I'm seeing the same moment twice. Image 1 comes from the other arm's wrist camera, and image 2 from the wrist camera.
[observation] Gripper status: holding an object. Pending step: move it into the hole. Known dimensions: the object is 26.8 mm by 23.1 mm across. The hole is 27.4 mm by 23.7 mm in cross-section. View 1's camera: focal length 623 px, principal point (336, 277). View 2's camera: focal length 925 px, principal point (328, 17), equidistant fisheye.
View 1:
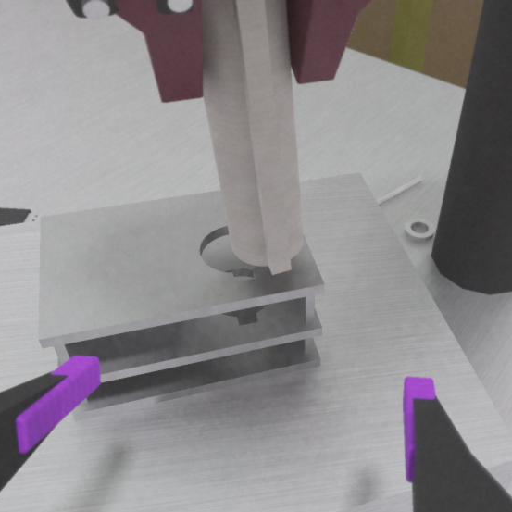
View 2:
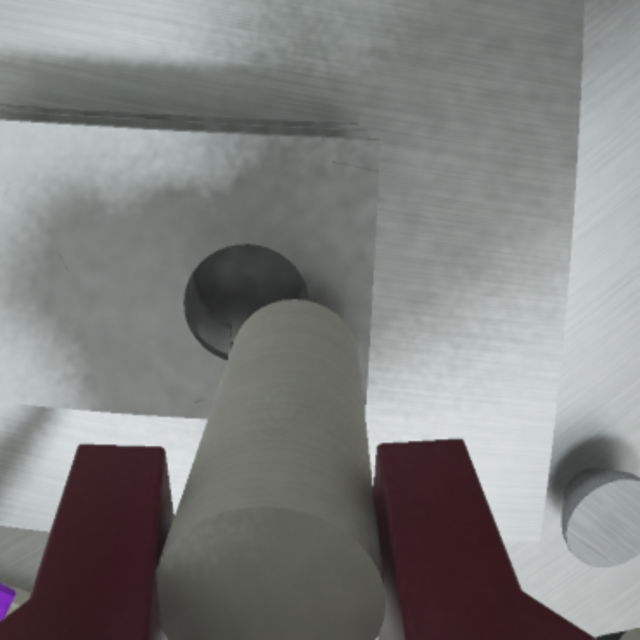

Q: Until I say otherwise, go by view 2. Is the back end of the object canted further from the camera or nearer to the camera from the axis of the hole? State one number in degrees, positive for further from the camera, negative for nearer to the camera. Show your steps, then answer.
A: If it were straight, the object would be seen about 19° from end-on
It's seen about 18° from end-on
Its back end leans 19 - 18 = 1° nearer to the camera, so its tip points further from the camera
Final answer: -1

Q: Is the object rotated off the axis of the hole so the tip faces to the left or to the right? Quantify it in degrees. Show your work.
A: Tip at (295, 359)
50 mm back along its center line: (282, 476)
If it were straight, that would be at (308, 480)
The difference has a component of 26.0 px to the left
At about 7.71 px/mm, that's 26.0 / 7.71 = 3.4 mm
Its back end leans asin(3.4 / 50) = 4° that way, so its tip points to the right
Final answer: Right, 4°

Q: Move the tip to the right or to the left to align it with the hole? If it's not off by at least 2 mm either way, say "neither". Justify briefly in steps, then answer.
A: Tip at (295, 359), hole at (246, 305)
Gap along the axis ≈ 7.9 mm
Pushed straight in, it lands at (293, 346)
Its miss has a component of 46.1 px to the right
Scale that way ≈ 5.31 px/mm
Offset = 46.1 / 5.31 = 8.7 mm
Final answer: Left

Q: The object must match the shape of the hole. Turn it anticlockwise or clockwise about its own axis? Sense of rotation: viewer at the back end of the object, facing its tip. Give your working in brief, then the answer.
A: Across its tip, its midline runs from (232, 359) to (358, 359)
Matched to the hole, that would run from (232, 356) to (358, 362)
So it's rolled about 3° anticlockwise
Final answer: Clockwise

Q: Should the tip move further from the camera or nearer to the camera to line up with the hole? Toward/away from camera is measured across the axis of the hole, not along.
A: Nearer

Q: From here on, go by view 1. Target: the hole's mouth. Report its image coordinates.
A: (235, 247)

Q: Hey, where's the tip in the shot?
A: (267, 240)

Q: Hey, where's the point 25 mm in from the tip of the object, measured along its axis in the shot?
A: (259, 177)

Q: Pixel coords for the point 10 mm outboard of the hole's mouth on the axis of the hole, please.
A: (233, 224)

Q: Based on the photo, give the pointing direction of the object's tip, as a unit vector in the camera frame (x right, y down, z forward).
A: [0.02, 0.70, 0.72]

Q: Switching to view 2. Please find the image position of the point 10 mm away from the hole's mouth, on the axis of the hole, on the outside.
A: (245, 320)

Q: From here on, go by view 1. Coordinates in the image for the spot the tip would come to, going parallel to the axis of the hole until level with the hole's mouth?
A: (268, 258)
